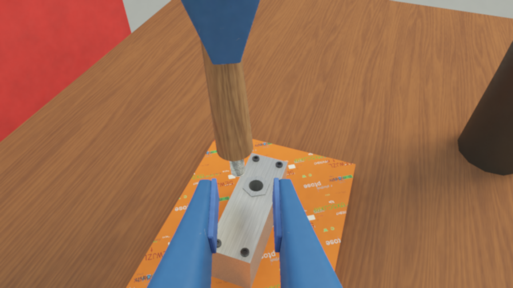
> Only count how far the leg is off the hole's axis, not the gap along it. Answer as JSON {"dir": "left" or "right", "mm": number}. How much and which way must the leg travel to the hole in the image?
{"dir": "right", "mm": 12}
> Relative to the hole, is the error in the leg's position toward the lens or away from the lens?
Toward the lens
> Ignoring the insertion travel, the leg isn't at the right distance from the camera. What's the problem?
It's too close to the camera.
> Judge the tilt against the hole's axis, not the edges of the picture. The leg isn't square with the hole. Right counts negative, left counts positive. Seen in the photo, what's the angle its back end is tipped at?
3.5°
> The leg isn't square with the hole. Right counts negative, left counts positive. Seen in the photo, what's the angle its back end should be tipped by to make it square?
-3.5°
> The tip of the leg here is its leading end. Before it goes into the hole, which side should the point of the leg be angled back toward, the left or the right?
It should be angled back toward the left.
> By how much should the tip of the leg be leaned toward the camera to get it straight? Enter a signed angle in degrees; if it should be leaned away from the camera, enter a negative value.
-3.1°
